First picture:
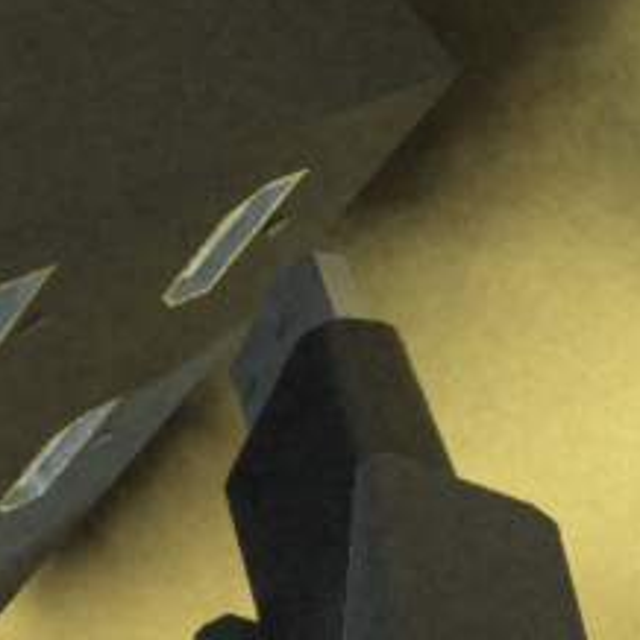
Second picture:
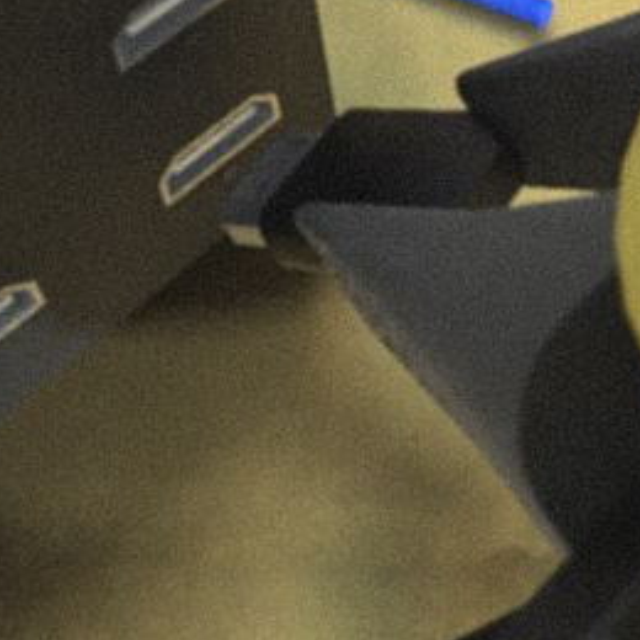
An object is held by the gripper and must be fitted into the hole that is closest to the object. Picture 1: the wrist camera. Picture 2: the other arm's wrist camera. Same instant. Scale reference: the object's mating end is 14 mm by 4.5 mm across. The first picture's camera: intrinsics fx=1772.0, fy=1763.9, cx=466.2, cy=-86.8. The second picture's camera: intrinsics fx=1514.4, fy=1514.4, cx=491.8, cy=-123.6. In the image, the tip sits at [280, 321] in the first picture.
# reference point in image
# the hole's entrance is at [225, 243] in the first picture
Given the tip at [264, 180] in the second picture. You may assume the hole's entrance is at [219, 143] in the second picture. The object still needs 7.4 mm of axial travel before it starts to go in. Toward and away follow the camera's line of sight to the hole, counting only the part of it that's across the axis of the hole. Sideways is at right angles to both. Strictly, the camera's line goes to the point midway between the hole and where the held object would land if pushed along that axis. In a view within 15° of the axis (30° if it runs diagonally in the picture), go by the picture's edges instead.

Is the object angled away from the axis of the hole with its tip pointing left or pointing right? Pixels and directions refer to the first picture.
right

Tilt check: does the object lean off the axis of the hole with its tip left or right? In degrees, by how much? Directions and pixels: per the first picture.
12° right

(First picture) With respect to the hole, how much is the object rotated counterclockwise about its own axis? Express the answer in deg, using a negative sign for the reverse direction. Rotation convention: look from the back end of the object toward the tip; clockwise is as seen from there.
0

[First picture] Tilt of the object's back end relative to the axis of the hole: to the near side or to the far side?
near side

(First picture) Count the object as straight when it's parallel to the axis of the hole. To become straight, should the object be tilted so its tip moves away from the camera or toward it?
It should be tilted so its tip moves toward the camera.
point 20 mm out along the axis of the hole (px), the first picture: [381, 462]
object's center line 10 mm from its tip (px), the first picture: [313, 421]
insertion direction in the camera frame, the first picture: [-0.61, -0.73, 0.33]
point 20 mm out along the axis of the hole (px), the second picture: [341, 254]
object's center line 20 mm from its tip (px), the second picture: [393, 190]
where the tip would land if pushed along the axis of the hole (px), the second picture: [221, 140]
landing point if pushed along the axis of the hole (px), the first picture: [224, 242]
